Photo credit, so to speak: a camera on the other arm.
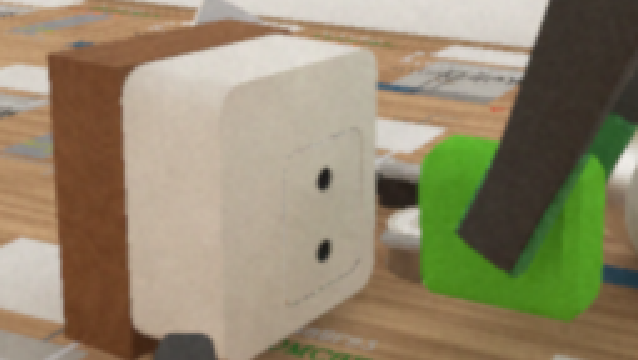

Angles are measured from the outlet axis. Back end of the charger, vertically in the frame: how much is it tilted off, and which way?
3°, up

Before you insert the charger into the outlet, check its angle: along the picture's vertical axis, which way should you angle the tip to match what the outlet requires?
Up

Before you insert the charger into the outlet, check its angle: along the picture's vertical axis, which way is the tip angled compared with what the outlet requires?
Down

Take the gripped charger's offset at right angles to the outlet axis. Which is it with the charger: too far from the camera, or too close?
Too far from the camera, 13.3 mm.

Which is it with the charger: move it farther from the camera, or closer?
Move it closer to the camera, 13.3 mm.

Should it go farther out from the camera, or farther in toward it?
Farther in toward the camera, 13.3 mm.

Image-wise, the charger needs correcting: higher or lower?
Lower

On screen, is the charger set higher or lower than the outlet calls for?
higher

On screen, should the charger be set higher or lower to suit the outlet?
lower
